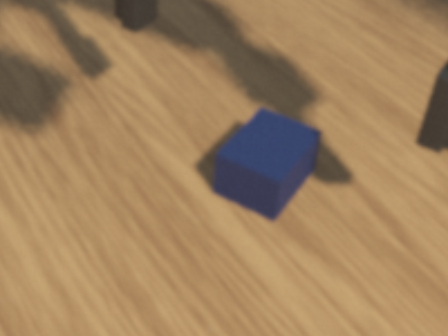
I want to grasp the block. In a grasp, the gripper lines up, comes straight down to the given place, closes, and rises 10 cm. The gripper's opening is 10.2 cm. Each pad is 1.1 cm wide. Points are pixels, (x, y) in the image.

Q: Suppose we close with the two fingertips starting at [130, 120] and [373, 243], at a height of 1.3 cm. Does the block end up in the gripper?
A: Yes.
